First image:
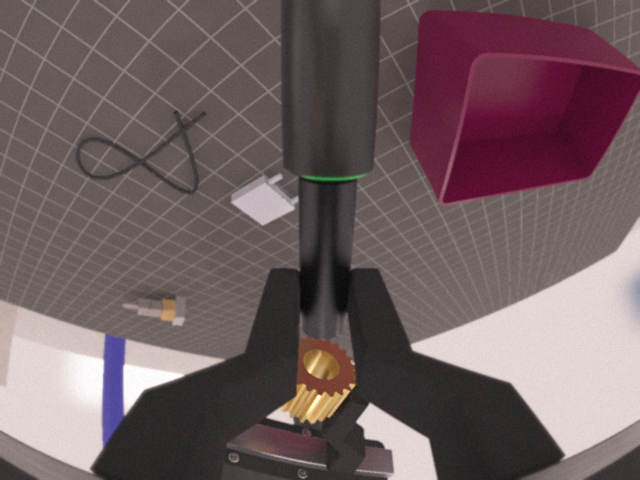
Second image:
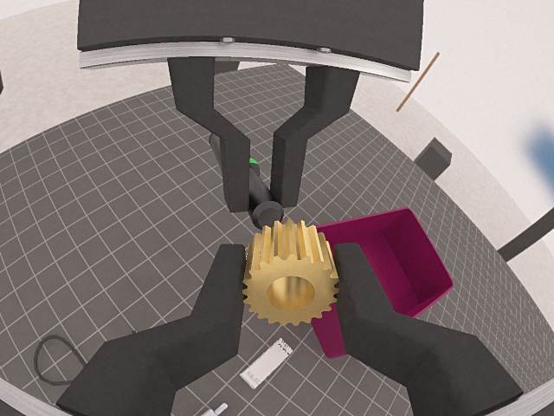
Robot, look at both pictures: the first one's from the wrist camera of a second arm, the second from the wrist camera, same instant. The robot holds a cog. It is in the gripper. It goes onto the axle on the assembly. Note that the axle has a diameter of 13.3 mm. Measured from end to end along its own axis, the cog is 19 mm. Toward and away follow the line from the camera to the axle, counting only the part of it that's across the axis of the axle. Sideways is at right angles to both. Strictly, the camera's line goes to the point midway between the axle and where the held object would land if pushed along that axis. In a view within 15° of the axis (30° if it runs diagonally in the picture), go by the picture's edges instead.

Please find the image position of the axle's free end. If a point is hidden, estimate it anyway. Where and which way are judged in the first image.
[322, 328]
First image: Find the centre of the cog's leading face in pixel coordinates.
[321, 364]
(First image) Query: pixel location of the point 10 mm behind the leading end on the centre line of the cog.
[312, 380]
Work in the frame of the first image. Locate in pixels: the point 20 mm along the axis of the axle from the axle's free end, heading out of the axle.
[321, 368]
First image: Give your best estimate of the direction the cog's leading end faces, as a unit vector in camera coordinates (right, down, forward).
[0.33, -0.83, -0.44]
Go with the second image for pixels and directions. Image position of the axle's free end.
[269, 218]
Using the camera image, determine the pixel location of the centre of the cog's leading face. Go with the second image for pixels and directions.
[288, 255]
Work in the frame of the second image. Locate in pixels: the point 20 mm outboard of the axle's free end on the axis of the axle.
[287, 248]
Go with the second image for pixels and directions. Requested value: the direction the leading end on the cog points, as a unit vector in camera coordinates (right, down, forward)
[0.03, -0.44, 0.90]
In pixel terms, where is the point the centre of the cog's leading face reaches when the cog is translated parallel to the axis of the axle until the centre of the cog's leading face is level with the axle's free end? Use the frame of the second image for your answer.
[269, 224]
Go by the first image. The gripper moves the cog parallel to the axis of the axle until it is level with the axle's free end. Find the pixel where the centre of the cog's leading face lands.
[323, 322]
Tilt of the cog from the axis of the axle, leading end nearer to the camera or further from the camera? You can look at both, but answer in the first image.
Further
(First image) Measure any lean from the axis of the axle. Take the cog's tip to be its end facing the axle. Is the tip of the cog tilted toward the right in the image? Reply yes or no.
yes
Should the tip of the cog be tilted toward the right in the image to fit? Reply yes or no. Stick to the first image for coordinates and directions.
no
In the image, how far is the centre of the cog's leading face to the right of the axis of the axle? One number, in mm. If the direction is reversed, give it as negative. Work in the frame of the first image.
0
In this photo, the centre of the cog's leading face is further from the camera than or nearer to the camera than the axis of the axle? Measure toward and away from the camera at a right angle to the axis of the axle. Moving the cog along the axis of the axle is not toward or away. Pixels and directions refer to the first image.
Further
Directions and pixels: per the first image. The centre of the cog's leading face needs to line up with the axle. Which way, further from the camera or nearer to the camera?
Nearer
